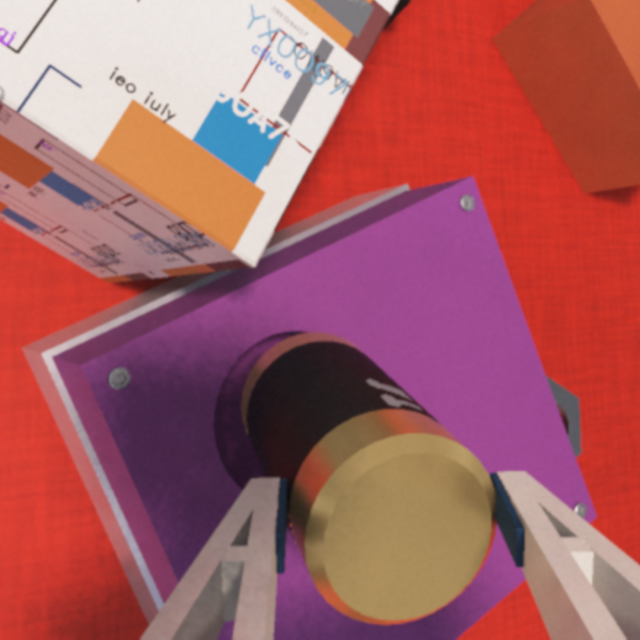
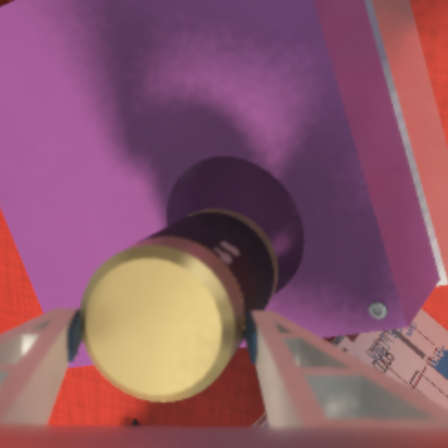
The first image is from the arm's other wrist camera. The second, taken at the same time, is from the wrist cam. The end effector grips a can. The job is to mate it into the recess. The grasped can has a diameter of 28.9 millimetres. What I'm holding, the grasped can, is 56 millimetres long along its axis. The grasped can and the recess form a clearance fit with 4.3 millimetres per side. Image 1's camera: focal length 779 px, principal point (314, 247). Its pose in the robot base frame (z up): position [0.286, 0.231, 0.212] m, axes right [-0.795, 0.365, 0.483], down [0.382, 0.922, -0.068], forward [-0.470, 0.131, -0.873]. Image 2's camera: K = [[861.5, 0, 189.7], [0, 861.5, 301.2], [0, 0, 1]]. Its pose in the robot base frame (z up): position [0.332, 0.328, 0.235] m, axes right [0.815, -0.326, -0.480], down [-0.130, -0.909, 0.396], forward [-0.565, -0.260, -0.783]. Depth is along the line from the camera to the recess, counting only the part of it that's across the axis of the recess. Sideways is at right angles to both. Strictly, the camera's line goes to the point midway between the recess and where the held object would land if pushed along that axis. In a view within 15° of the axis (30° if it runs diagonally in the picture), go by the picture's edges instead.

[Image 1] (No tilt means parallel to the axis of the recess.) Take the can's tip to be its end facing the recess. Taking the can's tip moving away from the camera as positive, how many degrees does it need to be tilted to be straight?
-10°

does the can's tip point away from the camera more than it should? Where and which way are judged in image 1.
yes

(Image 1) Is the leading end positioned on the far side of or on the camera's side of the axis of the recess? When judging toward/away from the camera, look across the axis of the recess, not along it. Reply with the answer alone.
camera's side

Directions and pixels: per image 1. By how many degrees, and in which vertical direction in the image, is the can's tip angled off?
17° up

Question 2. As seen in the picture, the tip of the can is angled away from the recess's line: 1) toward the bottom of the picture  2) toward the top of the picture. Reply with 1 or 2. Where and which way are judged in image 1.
2

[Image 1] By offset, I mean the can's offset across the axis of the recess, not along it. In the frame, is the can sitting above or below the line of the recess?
Above
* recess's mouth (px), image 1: (294, 416)
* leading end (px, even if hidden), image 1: (308, 397)
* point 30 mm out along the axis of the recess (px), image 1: (368, 436)
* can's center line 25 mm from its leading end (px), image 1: (344, 446)
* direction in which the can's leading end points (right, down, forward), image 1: [-0.26, -0.16, 0.95]
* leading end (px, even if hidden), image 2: (219, 268)
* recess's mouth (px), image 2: (232, 230)
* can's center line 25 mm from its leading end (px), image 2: (194, 290)
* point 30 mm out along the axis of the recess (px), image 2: (171, 276)
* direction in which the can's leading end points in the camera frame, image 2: [0.24, -0.22, 0.94]
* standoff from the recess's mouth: 10.4 mm
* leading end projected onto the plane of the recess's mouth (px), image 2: (238, 252)
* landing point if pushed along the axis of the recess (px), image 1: (286, 392)
